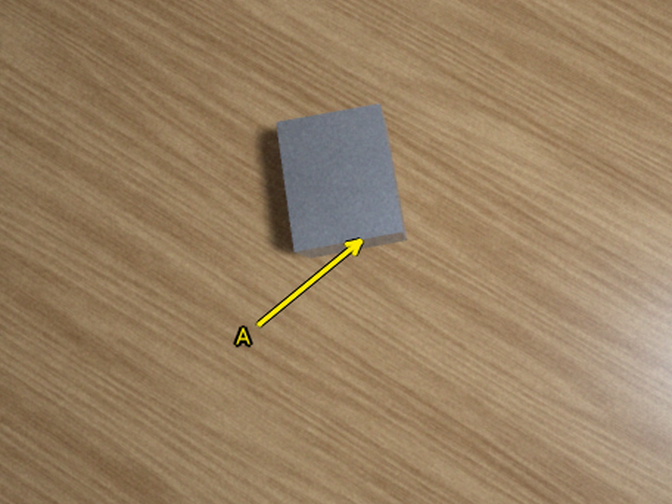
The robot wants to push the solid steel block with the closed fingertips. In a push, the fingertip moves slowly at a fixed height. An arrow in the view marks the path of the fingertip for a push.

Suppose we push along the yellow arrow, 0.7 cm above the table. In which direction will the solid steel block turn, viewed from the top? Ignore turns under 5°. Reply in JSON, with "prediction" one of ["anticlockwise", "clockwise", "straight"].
{"prediction": "anticlockwise"}
